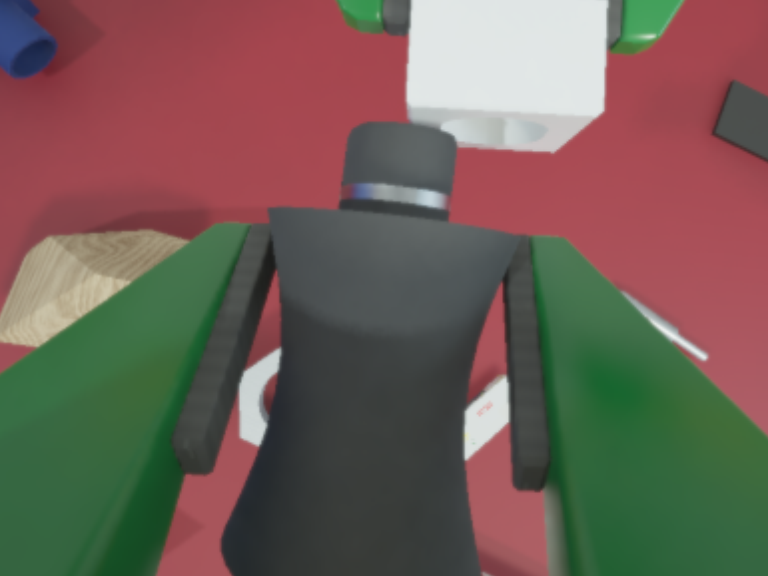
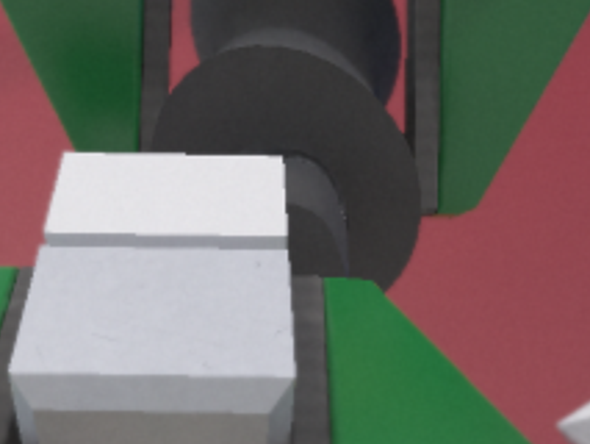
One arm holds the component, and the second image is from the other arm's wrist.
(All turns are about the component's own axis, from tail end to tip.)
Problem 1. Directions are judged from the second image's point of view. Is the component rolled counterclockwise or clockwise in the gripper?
counterclockwise
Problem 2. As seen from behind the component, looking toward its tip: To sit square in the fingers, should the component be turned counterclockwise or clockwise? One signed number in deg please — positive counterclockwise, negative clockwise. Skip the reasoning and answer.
+22
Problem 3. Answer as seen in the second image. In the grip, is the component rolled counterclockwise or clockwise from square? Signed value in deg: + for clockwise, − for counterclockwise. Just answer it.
-22
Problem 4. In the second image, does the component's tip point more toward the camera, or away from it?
toward
